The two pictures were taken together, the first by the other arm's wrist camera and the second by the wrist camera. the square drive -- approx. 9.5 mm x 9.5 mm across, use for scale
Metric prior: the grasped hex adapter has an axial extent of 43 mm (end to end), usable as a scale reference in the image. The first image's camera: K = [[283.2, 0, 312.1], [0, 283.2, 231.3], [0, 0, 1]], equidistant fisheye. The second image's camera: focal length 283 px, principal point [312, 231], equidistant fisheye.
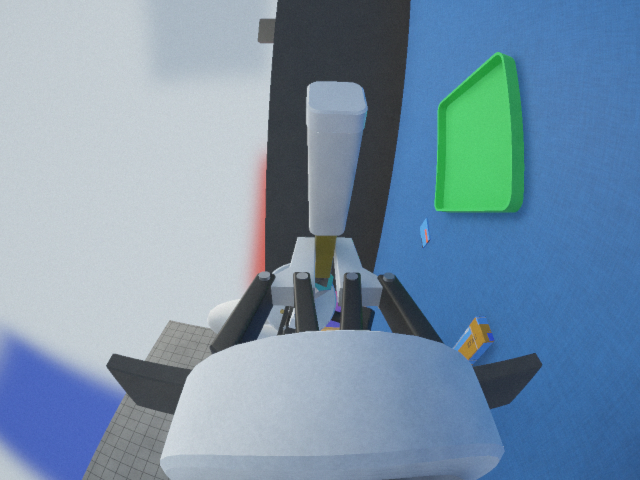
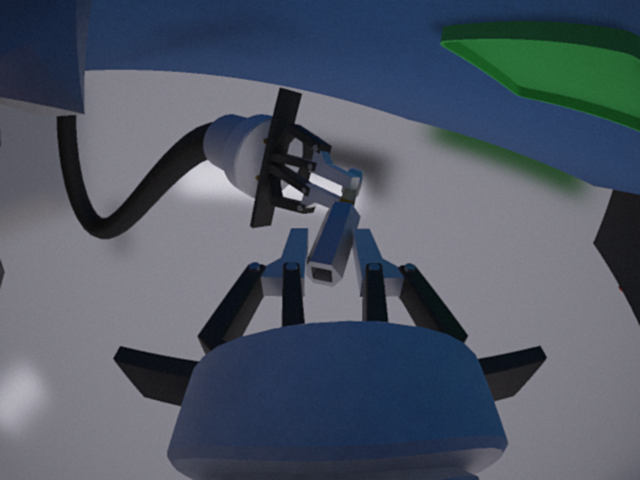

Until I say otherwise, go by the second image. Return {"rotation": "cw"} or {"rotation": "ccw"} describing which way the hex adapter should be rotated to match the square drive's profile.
{"rotation": "cw"}
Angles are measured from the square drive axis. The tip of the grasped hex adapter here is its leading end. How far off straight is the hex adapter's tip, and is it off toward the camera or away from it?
26.3°, toward the camera
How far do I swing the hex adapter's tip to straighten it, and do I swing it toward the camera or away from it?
26.3°, away from the camera
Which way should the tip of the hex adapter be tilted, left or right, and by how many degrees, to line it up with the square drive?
Left, 2.2 degrees
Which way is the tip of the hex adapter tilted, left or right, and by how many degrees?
Right, 2.2 degrees
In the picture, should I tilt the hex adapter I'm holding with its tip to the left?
Yes
